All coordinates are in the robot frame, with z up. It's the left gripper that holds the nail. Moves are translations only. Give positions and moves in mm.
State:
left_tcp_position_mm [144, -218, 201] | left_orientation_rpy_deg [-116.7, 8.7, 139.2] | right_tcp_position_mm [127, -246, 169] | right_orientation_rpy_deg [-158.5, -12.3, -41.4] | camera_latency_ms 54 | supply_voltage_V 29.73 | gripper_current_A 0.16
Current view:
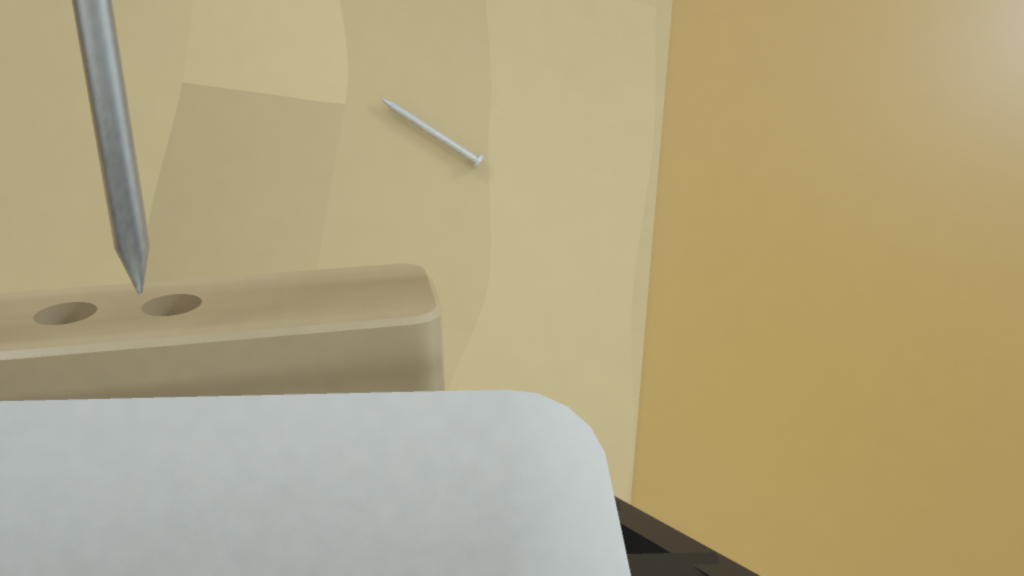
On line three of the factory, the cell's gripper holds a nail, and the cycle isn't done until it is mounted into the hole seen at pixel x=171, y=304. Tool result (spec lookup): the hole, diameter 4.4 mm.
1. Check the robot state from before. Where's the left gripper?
[144, -218, 201]
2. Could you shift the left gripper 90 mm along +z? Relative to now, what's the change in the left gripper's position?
[0, 0, 90]
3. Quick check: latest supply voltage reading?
29.73 V
